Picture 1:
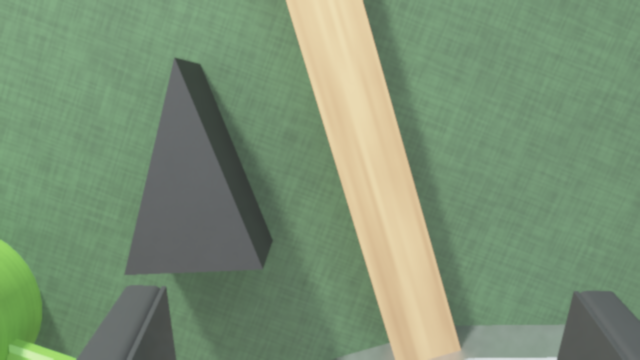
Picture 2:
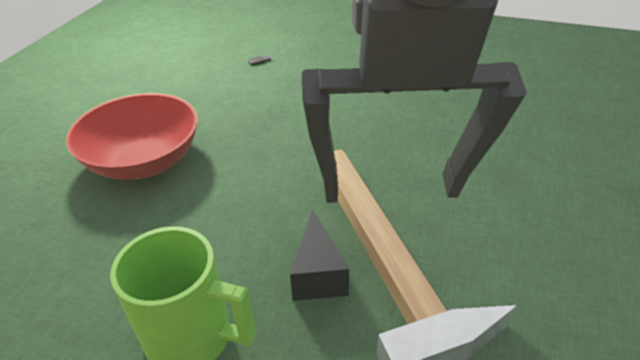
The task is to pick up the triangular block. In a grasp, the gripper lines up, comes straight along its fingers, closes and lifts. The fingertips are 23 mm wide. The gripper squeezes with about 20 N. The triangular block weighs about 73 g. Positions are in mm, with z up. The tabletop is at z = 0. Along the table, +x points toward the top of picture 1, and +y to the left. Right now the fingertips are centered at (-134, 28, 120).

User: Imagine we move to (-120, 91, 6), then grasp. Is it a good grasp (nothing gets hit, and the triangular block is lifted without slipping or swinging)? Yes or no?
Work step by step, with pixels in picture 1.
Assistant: Open fingertips: (99, 180) and (297, 182)
Their height above the table: 6 mm
Way in: clear.
The fingers overlap it by 37 mm from their tips.
Width at the pads: 43 mm
Once gripped, the pads press on it about 20° from head-on.
Weight: about 73 g
Center of mass: (199, 193)
The pads can hold that.
Answer: Yes

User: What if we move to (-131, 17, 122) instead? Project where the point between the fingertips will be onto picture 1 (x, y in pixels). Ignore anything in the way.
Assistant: (419, 321)

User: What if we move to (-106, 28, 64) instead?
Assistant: (353, 167)

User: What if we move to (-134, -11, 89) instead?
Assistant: (498, 281)

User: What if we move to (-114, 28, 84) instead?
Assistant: (357, 204)

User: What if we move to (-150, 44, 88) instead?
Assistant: (300, 333)

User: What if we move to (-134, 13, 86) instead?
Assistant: (411, 277)
